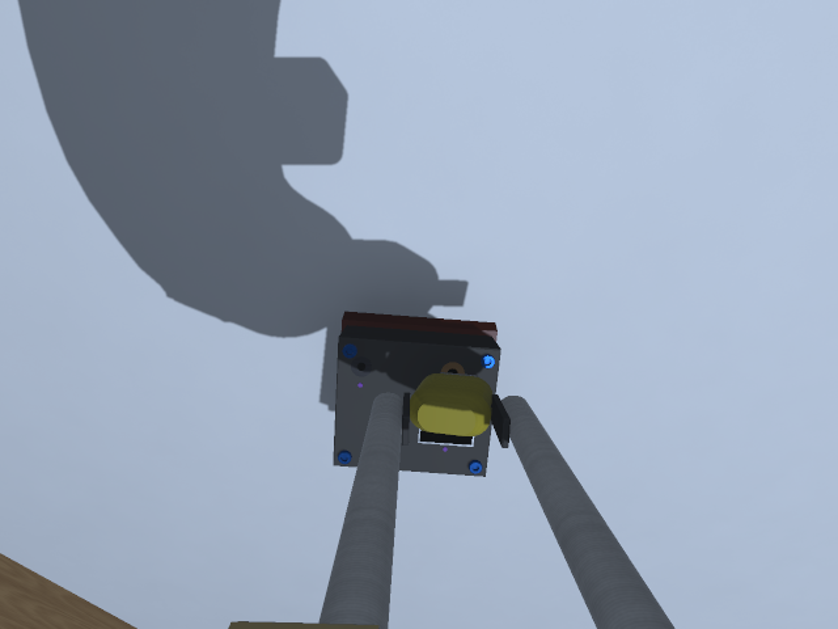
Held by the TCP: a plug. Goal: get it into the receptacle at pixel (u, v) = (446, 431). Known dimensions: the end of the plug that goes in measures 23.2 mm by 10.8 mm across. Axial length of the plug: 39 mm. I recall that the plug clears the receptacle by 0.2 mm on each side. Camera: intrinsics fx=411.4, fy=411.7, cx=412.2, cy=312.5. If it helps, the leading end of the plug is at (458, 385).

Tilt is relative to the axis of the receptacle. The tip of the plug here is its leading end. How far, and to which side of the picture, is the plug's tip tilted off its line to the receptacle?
11° to the right
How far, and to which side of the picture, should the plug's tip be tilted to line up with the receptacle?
11° to the left
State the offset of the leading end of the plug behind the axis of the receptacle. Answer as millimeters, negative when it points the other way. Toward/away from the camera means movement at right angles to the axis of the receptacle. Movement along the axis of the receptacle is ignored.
-21.5
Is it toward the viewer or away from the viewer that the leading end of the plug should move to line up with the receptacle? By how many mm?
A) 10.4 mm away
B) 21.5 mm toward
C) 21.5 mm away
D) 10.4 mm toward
C
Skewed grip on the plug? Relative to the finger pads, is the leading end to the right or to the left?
Right
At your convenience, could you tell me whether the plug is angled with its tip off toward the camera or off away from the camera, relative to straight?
Away
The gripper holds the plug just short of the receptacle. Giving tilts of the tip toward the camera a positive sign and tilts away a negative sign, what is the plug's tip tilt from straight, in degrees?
-7°
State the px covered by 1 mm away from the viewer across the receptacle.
2.1
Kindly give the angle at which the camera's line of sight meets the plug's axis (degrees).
18°
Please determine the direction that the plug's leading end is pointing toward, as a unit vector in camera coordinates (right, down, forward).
[0.22, -0.12, 0.97]
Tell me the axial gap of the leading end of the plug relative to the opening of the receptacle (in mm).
2.7 mm
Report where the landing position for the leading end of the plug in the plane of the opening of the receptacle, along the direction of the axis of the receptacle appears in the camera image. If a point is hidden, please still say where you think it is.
(458, 383)
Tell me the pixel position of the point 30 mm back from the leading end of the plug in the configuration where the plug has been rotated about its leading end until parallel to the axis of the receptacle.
(467, 416)
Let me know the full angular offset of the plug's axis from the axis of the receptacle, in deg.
13°
